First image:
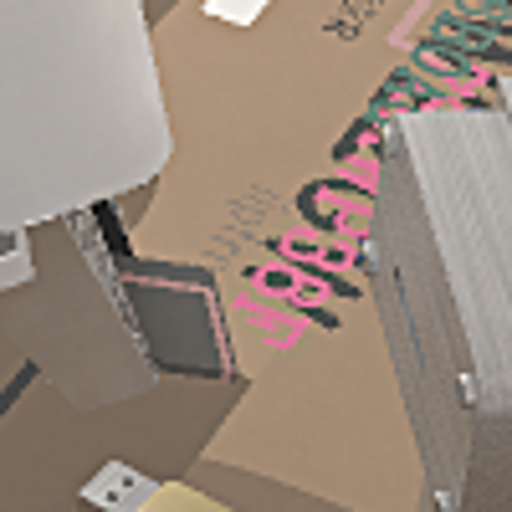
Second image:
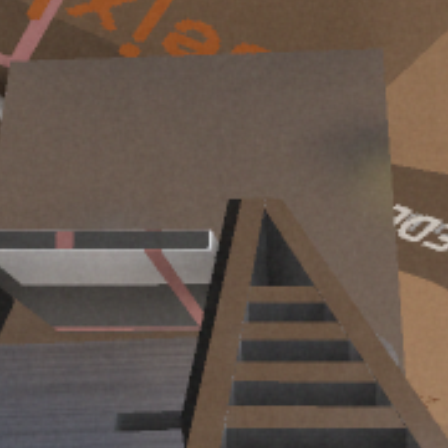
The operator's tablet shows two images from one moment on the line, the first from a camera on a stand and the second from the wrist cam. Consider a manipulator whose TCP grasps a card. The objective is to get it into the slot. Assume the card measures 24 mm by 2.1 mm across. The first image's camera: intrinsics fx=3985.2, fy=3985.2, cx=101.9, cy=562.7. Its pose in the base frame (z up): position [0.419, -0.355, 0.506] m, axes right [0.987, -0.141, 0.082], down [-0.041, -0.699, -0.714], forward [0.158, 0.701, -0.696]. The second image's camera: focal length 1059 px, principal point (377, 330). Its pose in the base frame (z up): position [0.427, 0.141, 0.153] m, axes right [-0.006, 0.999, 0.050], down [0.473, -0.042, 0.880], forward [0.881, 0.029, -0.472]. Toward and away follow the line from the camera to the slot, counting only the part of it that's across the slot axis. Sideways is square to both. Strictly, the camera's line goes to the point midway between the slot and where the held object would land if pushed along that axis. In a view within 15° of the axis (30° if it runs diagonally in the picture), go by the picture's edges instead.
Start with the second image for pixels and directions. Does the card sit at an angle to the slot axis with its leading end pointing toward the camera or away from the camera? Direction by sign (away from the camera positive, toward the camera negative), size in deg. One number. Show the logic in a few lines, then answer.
Leading end at (157, 323)
30 mm back along its center line: (88, 247)
If it were straight, that would be at (102, 176)
The difference has a component of 56.6 px toward the camera
At about 8.43 px/mm, that's 56.6 / 8.43 = 6.7 mm
Its rear end leans asin(6.7 / 30) = 13° that way, so its leading end points away from the camera
So: +13
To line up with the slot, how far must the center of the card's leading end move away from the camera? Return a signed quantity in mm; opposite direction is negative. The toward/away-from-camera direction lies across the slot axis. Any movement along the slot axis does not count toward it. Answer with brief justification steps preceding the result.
The second image: leading end at (157, 323), slot at (198, 419)
The first image: leading end at (223, 324), slot at (409, 319)
Let g be the gap along the axis, d the offset away from the second image's camera, and s the offset to the right in the second image
s ≈ -0.9 mm
In the second image it looks 12.7 mm out along the axis: 0.42 g + 0.91 d + 0.01 s = 12.7
In the first image it looks 29.9 mm out along the axis: 0.97 g + 0.09 d + 0.22 s = 29.9
Solving: g = 31.1 mm, d = -0.4 mm
So: +0.4
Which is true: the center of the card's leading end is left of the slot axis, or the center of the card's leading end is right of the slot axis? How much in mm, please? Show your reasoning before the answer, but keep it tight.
Leading end at (157, 323), slot at (198, 419)
Gap along the axis ≈ 31.0 mm
Pushed straight in, it lands at (194, 423)
Its miss has a component of 5.9 px left
Scale that way ≈ 6.86 px/mm
Offset = 5.9 / 6.86 = 0.9 mm
So: Left, 0.9 mm
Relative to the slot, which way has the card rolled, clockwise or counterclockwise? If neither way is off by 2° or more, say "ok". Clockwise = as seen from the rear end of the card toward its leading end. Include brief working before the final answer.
Across its leading end, its midline runs from (59, 323) to (254, 323)
Matched to the slot, that would run from (59, 328) to (254, 318)
So it's rolled about 3° clockwise
So: Clockwise
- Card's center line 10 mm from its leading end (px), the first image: (165, 316)
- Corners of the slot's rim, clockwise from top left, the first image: (396, 262), (426, 363), (423, 377), (393, 276)
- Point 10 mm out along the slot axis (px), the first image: (349, 321)
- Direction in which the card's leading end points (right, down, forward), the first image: [0.93, 0.12, 0.35]
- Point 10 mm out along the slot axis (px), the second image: (188, 390)
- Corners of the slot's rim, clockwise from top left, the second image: (115, 413), (282, 406), (283, 424), (113, 432)
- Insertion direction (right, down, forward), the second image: [-0.01, 0.47, 0.88]
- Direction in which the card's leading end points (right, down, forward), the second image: [0.02, 0.24, 0.97]
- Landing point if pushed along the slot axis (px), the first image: (411, 318)
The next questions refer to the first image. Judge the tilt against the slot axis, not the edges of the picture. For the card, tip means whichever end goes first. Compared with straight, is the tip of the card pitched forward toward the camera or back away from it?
The tip is pitched back away from the camera.
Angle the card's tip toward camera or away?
toward
